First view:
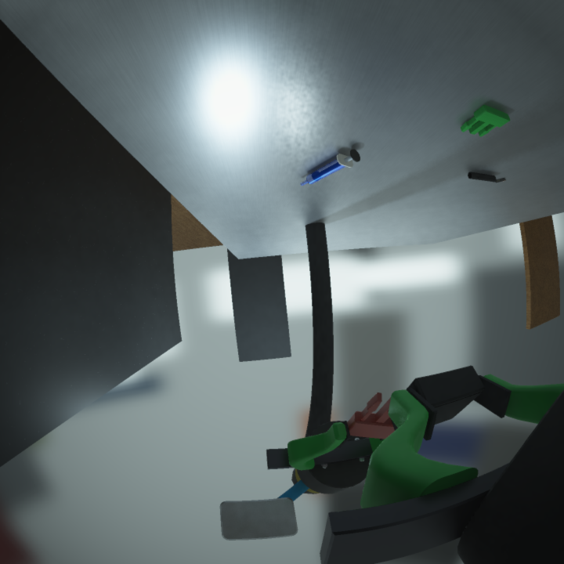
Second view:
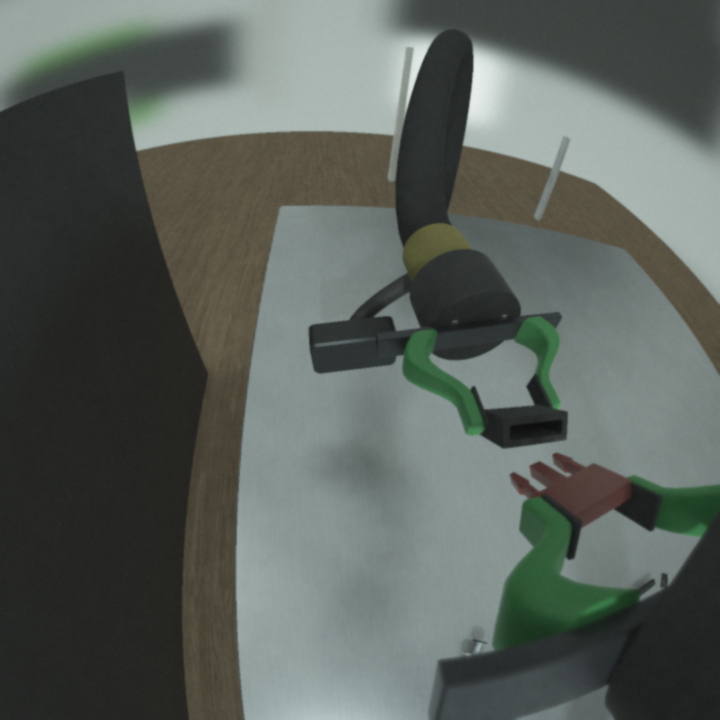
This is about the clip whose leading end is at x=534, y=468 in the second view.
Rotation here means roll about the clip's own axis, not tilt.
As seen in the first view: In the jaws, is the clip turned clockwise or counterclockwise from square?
clockwise
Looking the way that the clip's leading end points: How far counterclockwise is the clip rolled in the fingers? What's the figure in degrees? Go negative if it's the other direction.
+17
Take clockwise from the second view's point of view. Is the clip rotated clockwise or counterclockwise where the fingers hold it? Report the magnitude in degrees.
17° counterclockwise
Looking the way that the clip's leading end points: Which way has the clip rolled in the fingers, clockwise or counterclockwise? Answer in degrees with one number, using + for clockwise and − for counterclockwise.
-17
